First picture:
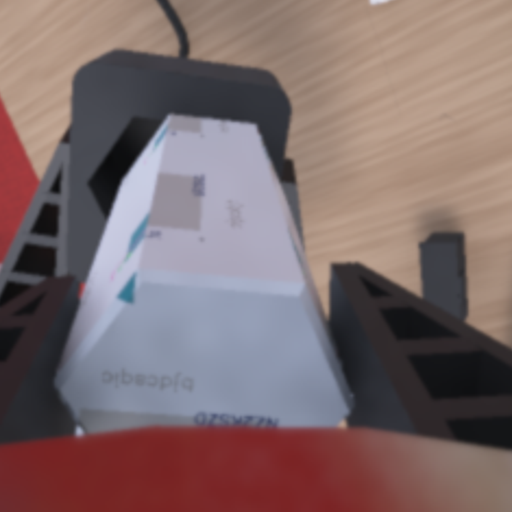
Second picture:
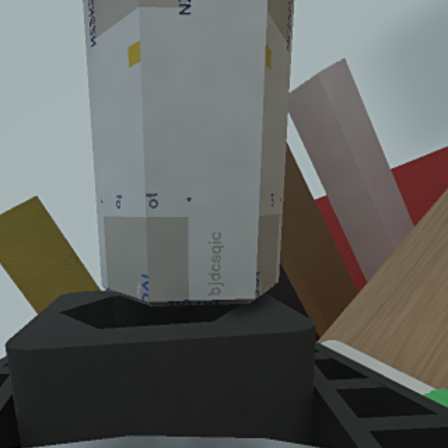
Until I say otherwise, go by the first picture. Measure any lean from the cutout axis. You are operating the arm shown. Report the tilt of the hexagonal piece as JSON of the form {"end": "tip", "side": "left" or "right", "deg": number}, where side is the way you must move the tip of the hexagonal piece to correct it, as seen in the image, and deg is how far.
{"end": "tip", "side": "right", "deg": 2}
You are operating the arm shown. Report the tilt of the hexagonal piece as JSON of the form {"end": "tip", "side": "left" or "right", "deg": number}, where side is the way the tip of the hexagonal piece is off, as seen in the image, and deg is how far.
{"end": "tip", "side": "left", "deg": 2}
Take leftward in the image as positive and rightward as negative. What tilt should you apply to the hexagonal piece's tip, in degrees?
-2°
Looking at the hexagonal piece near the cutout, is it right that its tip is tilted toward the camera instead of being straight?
Yes
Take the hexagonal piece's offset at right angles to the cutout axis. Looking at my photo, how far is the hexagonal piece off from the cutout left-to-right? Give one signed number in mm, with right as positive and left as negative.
+8.6 mm
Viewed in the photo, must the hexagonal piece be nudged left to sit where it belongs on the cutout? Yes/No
Yes
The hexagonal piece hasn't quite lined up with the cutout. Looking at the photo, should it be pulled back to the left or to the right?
It should be pulled back to the left.
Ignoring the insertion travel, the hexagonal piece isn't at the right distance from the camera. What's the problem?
It's too close to the camera.
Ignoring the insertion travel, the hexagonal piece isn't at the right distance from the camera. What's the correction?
Move it farther from the camera.
